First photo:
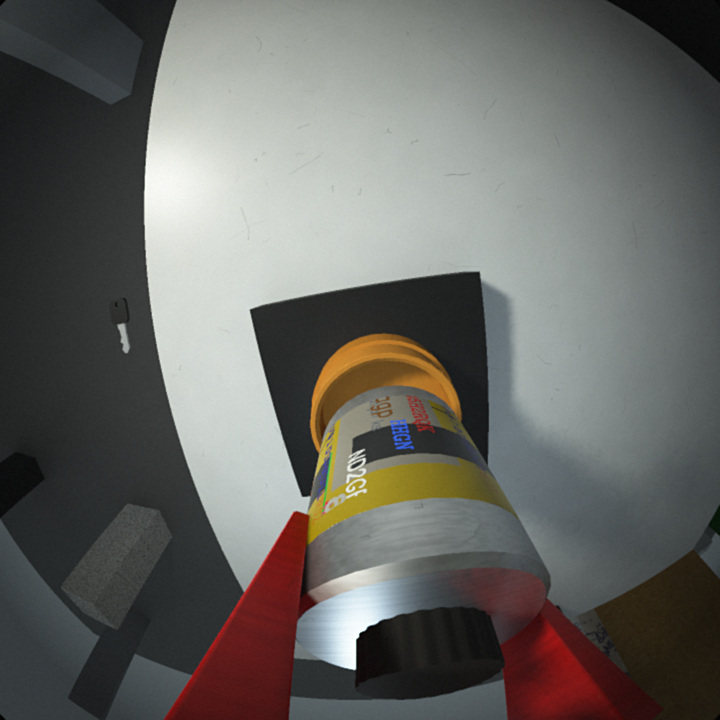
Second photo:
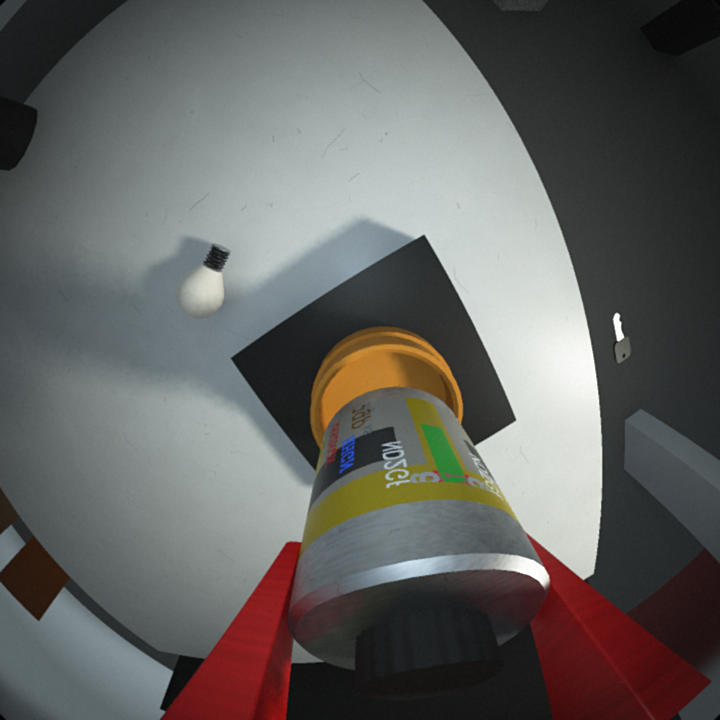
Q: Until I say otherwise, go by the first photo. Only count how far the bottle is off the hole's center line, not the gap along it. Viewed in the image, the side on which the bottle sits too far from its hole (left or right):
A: Right
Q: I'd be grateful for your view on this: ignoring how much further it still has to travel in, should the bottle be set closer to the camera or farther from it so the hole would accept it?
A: farther
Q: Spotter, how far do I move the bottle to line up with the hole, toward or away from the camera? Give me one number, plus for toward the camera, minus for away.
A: -2.1 mm
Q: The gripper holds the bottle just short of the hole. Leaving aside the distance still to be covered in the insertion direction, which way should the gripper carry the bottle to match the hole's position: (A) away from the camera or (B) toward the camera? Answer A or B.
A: A
